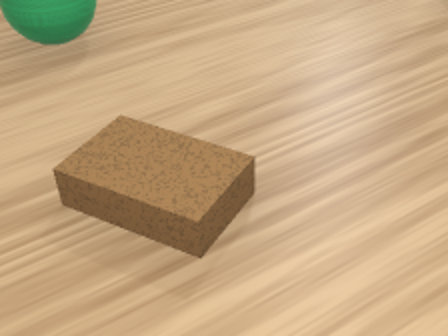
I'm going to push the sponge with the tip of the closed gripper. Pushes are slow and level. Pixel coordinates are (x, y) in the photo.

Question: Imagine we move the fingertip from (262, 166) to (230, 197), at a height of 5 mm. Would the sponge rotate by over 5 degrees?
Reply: Yes
